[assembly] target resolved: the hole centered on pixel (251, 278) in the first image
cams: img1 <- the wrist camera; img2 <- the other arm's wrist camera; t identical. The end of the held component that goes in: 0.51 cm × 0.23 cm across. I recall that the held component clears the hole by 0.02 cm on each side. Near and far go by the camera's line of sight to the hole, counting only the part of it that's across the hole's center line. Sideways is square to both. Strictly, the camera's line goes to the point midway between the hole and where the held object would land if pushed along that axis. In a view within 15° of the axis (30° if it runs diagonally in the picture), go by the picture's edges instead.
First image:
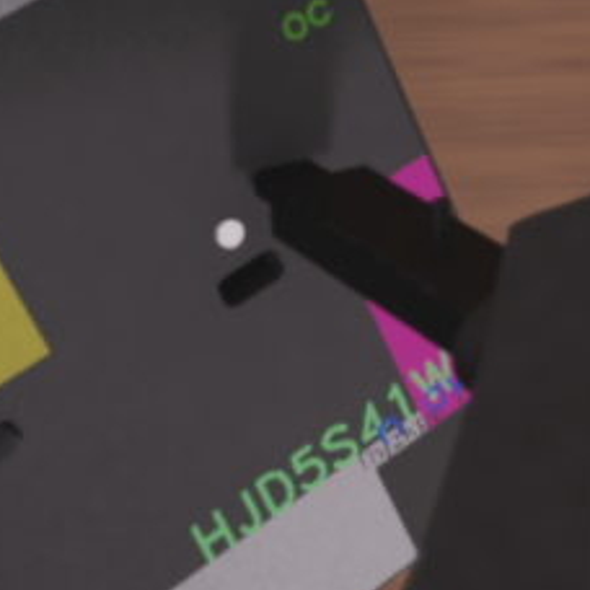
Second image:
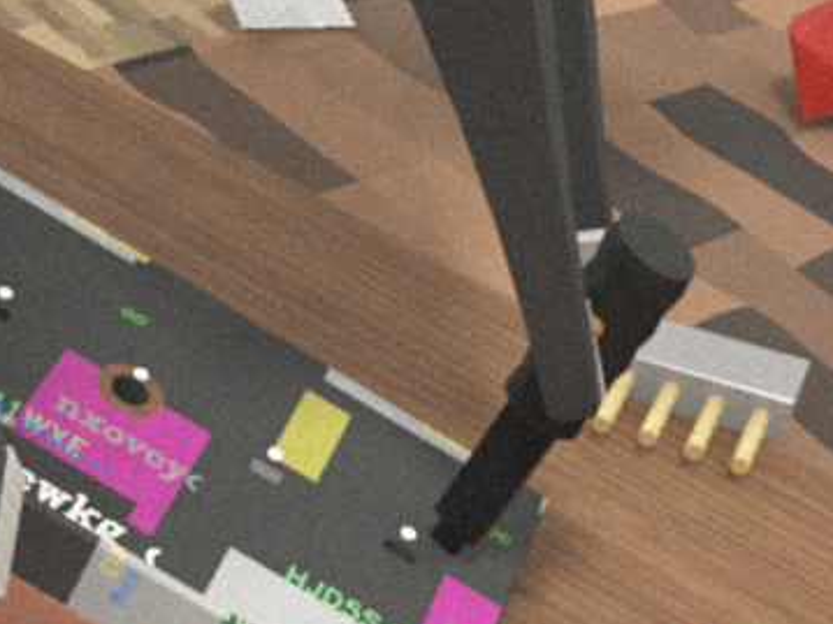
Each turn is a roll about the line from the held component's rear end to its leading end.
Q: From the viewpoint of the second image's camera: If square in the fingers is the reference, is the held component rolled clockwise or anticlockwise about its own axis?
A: Clockwise
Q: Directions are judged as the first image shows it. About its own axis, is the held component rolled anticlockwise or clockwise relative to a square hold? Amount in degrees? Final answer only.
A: Clockwise, 24 degrees
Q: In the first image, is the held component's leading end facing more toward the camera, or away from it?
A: Away
